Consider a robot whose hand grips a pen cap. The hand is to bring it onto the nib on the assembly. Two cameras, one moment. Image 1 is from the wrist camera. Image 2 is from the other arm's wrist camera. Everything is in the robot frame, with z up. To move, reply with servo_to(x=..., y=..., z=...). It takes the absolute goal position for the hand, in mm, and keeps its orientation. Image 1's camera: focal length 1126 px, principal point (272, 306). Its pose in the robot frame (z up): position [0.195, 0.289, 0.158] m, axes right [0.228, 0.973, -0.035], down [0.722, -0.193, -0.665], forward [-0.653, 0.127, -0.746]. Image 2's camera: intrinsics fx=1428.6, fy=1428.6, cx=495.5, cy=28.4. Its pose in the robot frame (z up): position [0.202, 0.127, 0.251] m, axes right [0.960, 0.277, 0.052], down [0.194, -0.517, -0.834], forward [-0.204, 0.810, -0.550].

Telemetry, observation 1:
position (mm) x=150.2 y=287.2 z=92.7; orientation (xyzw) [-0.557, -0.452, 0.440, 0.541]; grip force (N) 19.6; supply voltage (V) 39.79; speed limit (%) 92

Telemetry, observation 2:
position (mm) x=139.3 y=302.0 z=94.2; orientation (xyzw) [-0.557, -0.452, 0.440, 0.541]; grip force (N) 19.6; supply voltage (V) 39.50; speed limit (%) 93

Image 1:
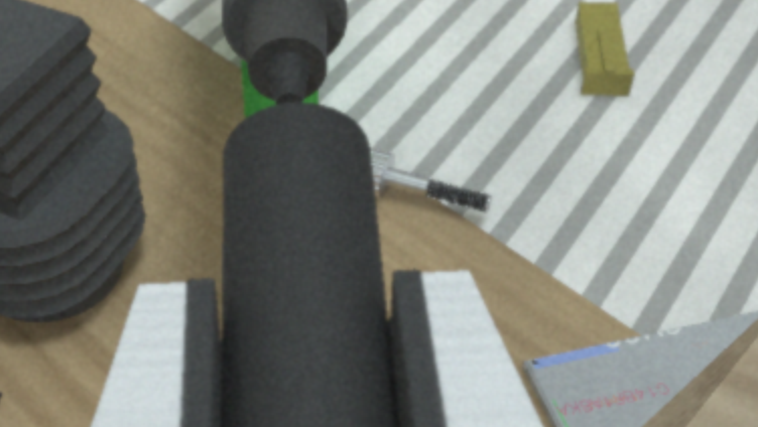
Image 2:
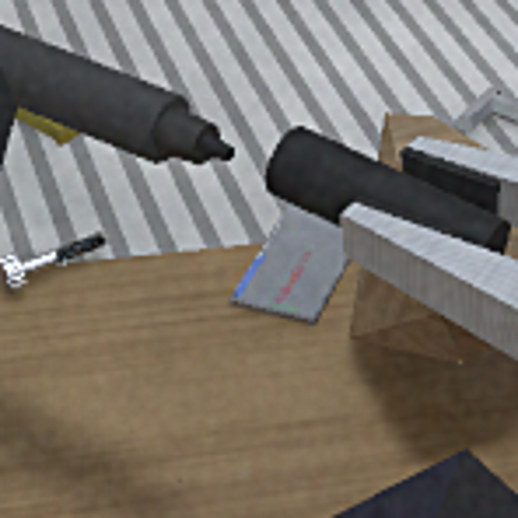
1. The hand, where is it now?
x=139.3 y=302.0 z=94.2
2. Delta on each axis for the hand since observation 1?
x=-10.9 y=14.8 z=1.5
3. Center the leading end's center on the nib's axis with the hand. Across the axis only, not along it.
servo_to(x=139.2, y=301.7, z=90.6)
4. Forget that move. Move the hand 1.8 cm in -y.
servo_to(x=139.3, y=284.0, z=94.2)
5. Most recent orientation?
[-0.557, -0.452, 0.440, 0.541]
